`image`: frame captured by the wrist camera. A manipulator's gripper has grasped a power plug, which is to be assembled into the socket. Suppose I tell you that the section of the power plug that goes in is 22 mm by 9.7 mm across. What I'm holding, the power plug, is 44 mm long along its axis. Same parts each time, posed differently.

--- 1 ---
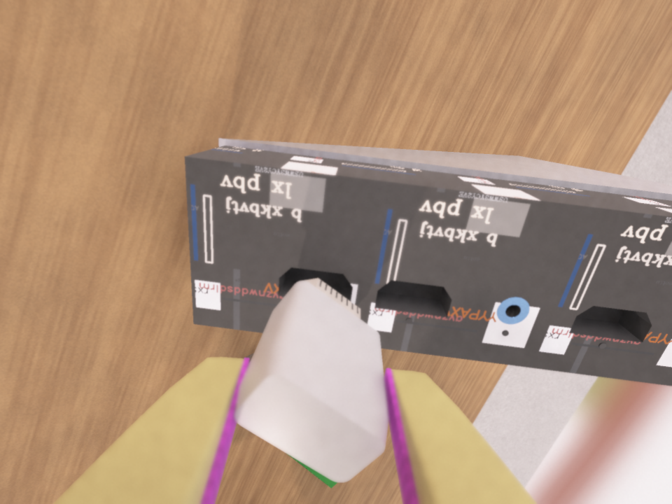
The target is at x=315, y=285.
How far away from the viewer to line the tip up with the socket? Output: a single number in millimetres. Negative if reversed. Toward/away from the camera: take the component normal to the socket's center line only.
-2.4
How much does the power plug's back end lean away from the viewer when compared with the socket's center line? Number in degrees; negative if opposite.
-1
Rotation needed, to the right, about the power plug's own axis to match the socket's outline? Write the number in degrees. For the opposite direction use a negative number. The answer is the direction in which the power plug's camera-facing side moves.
-31
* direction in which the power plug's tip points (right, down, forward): [0.06, -0.35, 0.93]
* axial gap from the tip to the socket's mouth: 5.4 mm

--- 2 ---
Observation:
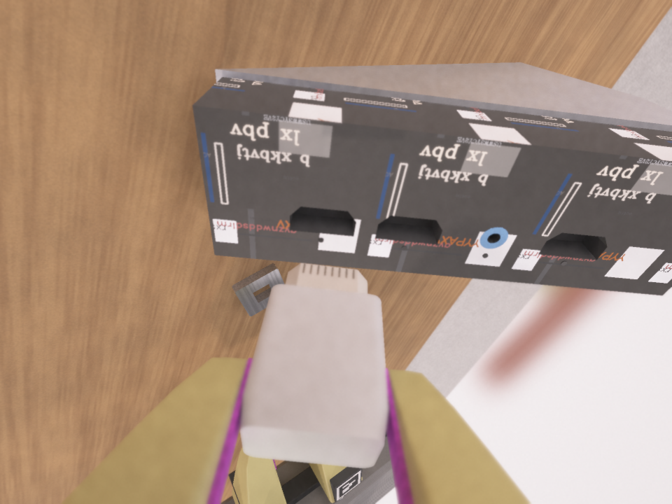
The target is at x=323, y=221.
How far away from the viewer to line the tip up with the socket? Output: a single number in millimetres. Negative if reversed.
-0.1
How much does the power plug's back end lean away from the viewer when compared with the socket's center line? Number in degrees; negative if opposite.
0
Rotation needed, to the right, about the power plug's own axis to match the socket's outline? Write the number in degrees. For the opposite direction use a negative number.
0
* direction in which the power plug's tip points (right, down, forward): [0.05, -0.63, 0.77]
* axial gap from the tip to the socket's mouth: 27.3 mm

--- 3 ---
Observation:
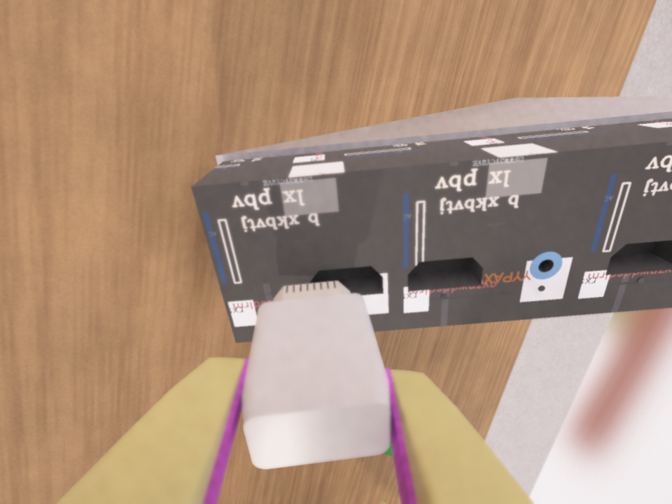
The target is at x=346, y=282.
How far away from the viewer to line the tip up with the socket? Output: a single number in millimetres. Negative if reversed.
-0.9
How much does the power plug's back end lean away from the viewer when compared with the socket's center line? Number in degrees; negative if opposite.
-1
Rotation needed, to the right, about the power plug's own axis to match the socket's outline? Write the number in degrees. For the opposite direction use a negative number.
-2
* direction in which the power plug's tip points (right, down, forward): [-0.09, -0.43, 0.90]
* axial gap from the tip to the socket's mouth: 6.4 mm

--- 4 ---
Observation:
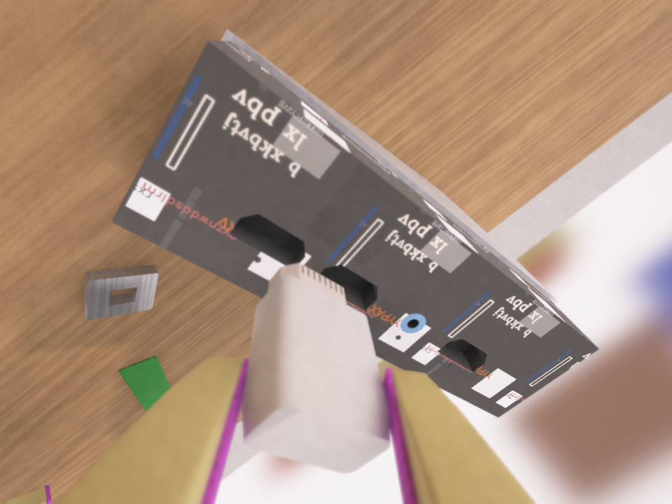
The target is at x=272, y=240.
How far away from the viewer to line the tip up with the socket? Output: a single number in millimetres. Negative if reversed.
-8.4
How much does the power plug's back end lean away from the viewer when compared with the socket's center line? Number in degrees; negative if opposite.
3
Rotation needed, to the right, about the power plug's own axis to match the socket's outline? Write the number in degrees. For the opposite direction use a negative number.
0
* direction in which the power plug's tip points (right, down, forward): [-0.09, -0.55, 0.83]
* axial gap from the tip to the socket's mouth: 11.2 mm

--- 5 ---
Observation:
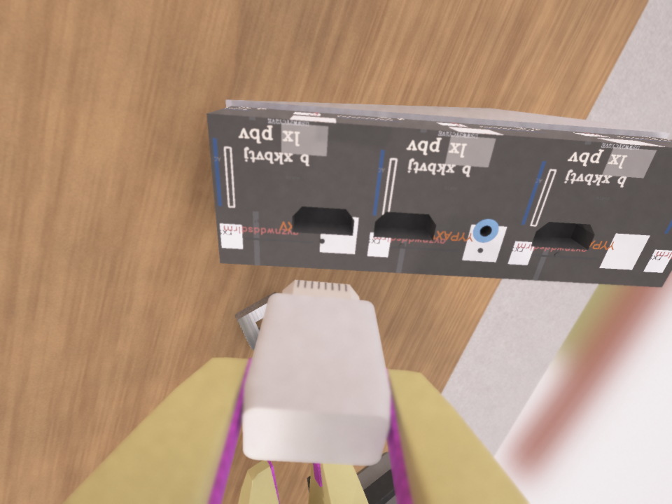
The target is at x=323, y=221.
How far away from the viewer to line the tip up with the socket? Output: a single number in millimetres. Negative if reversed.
-9.9
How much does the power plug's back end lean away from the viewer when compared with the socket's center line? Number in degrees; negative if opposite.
0
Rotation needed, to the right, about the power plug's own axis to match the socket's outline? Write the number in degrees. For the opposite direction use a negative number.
-2
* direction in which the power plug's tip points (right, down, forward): [-0.01, -0.45, 0.89]
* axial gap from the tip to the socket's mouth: 33.0 mm

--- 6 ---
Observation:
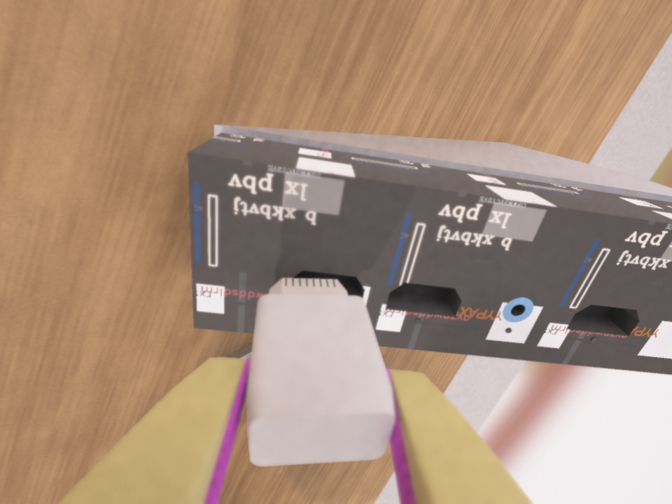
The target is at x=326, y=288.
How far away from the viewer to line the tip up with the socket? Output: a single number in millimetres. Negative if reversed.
0.1
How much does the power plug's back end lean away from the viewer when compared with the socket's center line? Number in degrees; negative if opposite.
2
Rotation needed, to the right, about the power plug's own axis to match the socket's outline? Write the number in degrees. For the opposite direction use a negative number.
3
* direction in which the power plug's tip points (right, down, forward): [-0.12, -0.48, 0.87]
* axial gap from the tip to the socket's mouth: 2.4 mm

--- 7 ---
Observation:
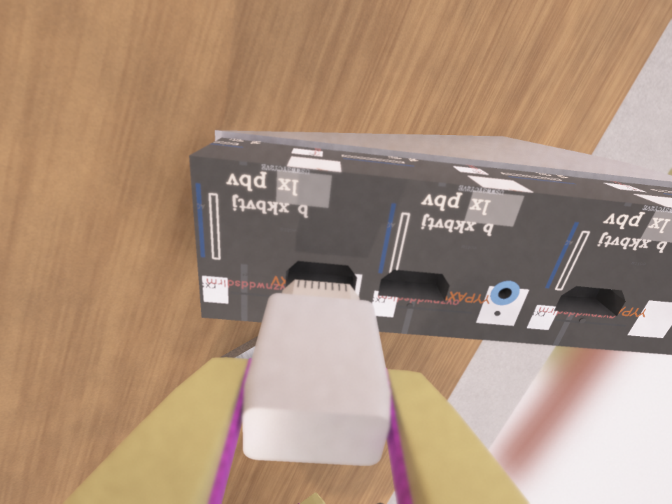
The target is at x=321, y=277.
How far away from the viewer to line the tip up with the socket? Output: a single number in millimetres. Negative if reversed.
0.0
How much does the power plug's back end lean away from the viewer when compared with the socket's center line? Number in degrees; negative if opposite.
0
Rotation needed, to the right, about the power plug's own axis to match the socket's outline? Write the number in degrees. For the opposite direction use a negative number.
0
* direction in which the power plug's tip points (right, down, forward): [-0.01, -0.45, 0.89]
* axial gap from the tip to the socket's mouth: 10.4 mm

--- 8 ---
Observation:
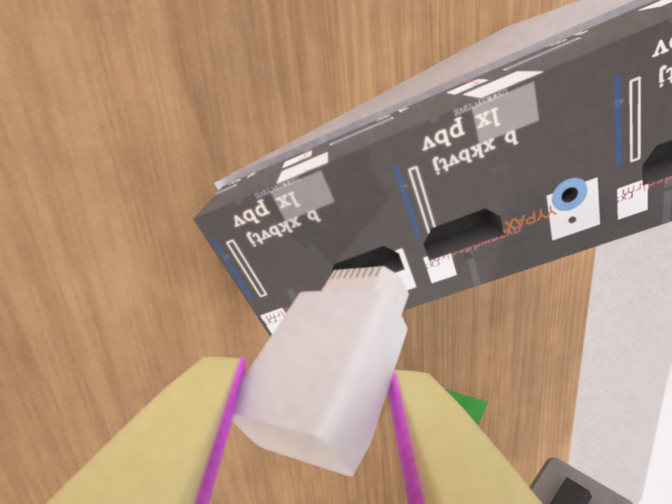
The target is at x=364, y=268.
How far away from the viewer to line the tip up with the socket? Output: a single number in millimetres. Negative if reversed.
2.6
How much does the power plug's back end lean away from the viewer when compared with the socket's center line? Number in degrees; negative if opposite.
9
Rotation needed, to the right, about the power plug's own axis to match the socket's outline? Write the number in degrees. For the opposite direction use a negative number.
2
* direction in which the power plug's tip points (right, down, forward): [0.40, -0.62, 0.68]
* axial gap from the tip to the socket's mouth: 10.9 mm
